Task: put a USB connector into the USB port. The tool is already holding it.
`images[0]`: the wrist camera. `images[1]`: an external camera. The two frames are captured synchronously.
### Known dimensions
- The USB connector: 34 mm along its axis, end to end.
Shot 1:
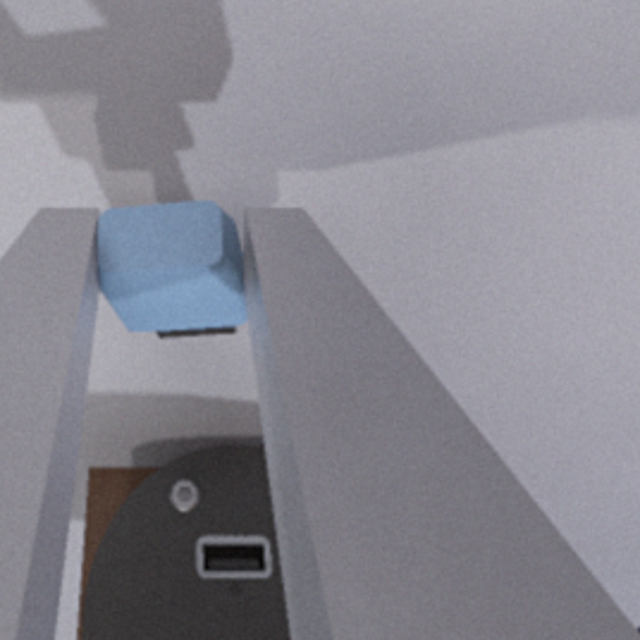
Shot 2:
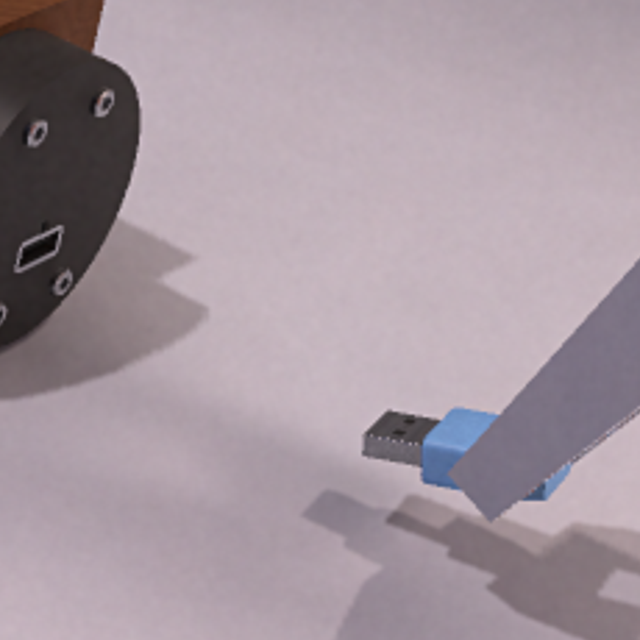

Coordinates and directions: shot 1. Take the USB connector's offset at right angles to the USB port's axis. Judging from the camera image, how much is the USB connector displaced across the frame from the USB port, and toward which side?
9.1 mm toward the left
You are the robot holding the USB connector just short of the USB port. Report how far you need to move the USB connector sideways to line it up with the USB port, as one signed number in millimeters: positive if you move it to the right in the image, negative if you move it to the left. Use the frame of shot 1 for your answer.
+9.1 mm
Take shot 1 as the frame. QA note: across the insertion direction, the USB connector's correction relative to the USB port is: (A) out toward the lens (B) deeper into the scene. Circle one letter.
A
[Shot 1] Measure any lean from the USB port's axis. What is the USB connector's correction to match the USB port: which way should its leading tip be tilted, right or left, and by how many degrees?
Left, 7 degrees
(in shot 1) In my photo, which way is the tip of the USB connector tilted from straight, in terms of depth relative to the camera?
Away from the camera
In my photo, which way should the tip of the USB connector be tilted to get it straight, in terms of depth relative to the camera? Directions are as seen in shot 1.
Toward the camera
